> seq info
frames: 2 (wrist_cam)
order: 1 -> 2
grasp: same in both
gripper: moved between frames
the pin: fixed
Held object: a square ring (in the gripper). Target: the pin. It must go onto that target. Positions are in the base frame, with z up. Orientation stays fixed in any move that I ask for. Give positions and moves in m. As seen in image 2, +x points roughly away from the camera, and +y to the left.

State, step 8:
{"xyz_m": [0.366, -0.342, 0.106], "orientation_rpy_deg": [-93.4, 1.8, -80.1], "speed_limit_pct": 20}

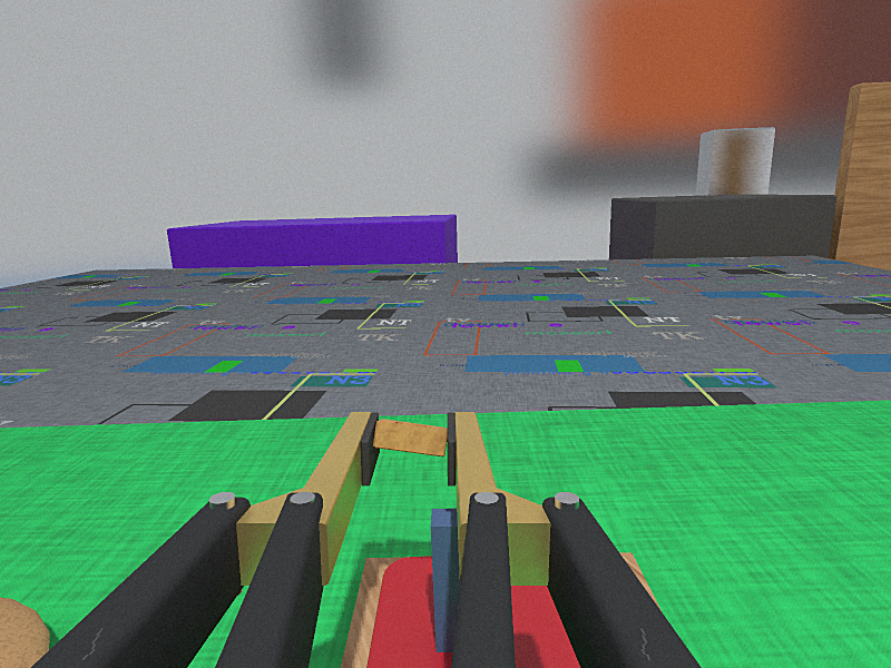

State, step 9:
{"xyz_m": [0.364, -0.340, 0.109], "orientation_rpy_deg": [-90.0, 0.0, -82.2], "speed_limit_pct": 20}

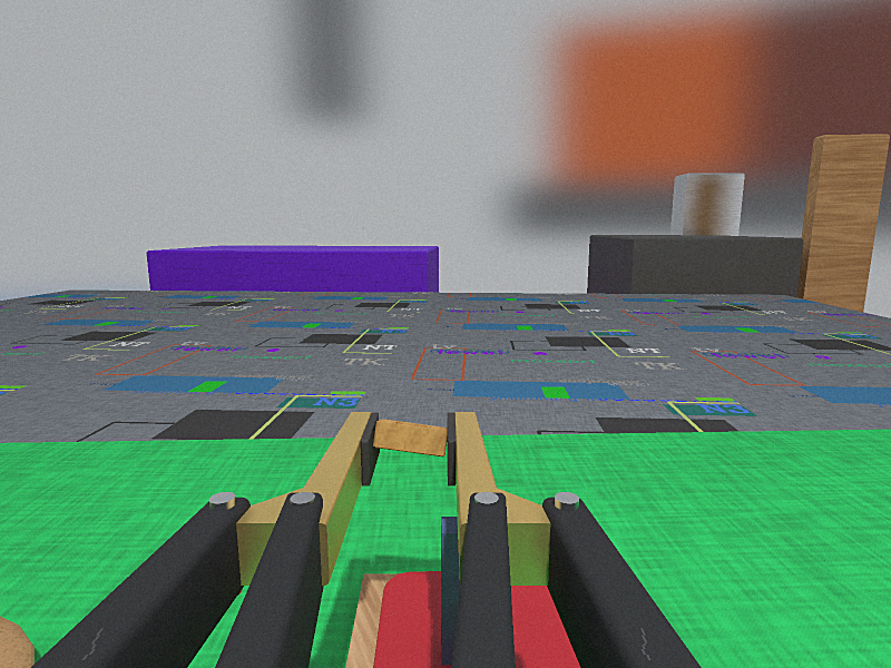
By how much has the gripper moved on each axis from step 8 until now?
[-0.002, 0.002, 0.003]
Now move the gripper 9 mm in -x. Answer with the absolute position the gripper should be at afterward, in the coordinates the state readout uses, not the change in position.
[0.355, -0.340, 0.109]
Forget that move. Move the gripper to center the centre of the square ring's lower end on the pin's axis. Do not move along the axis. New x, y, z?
[0.357, -0.354, 0.109]
